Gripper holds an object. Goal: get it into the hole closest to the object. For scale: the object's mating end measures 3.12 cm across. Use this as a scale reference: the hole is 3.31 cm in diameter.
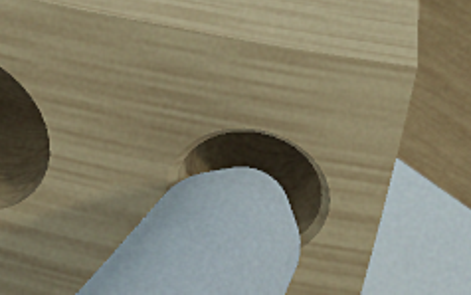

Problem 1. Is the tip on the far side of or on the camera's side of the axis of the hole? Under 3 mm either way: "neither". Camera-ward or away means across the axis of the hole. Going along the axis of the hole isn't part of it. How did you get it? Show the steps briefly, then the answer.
Tip at [243, 210], hole at [247, 197]
Gap along the axis ≈ 6.7 mm
Pushed straight in, it lands at [248, 193]
Its miss has a component of 4.3 px towards the camera
Scale that way ≈ 3.56 px/mm
Offset = 4.3 / 3.56 = 1.2 mm
Final answer: neither
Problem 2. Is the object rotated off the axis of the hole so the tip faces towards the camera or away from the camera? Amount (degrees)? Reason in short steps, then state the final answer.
If it were straight, the object would be seen about 37° from end-on
It's seen about 24° from end-on
Its rear end leans 37 - 24 = 13° towards the camera, so its tip points away from the camera
Final answer: away, 13°
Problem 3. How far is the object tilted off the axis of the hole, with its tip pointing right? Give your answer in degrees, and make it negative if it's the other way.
6
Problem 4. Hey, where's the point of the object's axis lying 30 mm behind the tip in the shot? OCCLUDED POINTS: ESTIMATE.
[209, 264]
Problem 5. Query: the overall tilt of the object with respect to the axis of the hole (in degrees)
14°
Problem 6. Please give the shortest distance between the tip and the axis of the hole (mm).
1.2 mm
